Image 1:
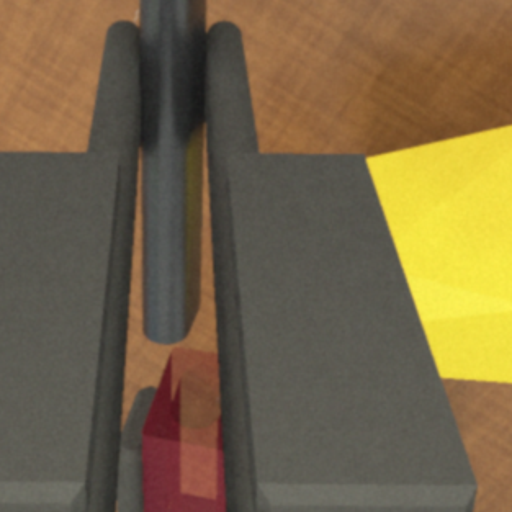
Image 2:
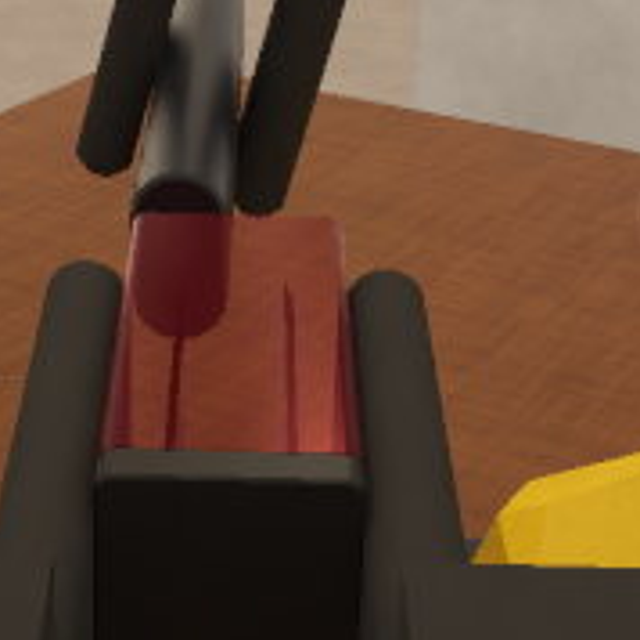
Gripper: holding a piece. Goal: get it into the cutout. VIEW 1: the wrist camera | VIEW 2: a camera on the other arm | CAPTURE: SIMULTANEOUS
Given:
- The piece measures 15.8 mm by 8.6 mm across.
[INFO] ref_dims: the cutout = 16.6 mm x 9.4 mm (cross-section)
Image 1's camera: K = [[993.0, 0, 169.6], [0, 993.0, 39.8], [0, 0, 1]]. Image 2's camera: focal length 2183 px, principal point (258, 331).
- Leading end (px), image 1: (172, 317)
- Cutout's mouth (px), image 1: (199, 395)
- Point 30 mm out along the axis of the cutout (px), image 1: (200, 264)
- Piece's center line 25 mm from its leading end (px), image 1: (172, 200)
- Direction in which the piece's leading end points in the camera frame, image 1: [0.00, 0.92, 0.40]
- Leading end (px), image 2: (179, 259)
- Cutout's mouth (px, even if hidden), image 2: (234, 353)
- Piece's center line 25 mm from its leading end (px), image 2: (190, 165)
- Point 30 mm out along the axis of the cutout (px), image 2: (237, 217)
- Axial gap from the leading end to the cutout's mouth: 18 mm
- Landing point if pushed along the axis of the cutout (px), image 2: (171, 343)
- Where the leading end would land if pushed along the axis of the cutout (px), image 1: (172, 393)

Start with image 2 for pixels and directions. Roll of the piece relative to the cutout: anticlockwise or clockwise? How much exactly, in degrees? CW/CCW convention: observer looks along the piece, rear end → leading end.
2.1° clockwise

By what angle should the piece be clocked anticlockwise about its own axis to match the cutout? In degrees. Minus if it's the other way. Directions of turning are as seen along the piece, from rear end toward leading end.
+2.1

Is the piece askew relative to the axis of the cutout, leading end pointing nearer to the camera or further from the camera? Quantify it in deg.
0.7° nearer

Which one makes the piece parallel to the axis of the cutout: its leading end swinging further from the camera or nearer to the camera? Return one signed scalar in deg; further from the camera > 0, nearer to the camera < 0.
+0.7

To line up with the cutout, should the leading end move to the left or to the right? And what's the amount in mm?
5 mm right

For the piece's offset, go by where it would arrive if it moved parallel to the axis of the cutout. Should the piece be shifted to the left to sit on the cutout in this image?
No

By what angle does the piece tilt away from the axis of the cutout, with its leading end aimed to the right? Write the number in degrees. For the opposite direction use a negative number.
-0.6

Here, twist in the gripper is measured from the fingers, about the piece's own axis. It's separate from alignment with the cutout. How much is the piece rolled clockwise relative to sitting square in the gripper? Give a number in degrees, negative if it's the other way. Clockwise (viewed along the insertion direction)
+16.2

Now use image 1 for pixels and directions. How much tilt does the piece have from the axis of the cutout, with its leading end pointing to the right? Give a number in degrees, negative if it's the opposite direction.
-0.8

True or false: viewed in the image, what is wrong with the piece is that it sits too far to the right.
False

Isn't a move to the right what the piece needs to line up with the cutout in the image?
Yes
